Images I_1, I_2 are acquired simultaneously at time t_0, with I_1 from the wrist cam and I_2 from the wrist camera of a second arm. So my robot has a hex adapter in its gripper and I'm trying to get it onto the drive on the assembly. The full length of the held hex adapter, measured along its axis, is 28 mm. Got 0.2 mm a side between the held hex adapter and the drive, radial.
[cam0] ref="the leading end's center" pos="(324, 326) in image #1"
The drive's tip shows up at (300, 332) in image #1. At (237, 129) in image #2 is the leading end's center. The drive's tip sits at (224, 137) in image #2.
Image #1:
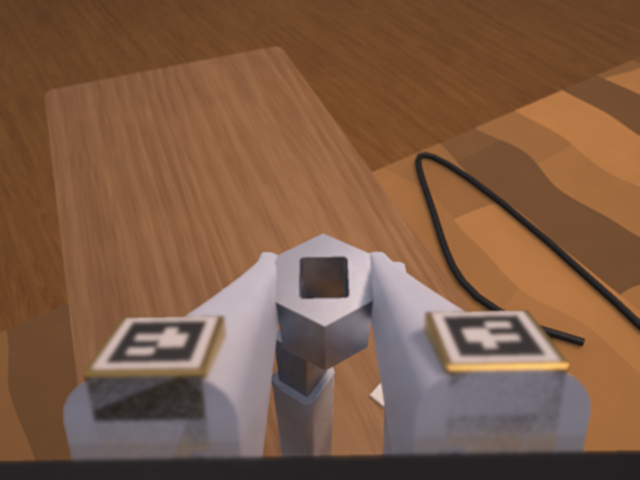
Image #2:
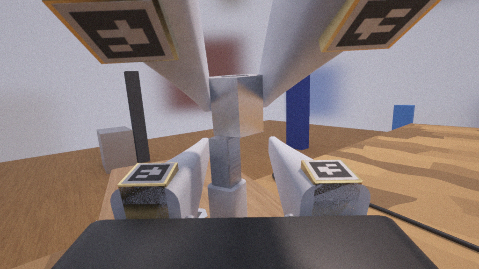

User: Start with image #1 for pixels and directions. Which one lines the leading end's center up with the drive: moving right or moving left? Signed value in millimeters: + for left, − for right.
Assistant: 7

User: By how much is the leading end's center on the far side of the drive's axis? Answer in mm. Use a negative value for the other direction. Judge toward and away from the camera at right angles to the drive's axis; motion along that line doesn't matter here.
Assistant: 0

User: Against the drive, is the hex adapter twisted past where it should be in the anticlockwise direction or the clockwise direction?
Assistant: anticlockwise

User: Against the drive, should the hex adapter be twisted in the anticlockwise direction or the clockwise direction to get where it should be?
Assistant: clockwise

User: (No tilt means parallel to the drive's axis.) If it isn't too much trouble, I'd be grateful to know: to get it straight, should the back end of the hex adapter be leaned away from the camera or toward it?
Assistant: Away
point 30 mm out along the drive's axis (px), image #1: (297, 270)
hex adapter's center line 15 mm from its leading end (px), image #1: (324, 301)
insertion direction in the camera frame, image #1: [0.00, 0.67, 0.74]
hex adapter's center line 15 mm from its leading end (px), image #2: (236, 101)
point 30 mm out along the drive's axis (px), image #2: (220, 79)
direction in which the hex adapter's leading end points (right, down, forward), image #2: [0.05, 0.95, 0.31]
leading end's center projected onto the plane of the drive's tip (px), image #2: (237, 136)
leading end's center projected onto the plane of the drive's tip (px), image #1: (324, 333)

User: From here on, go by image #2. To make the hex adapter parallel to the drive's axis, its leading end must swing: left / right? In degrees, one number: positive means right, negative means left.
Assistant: -1
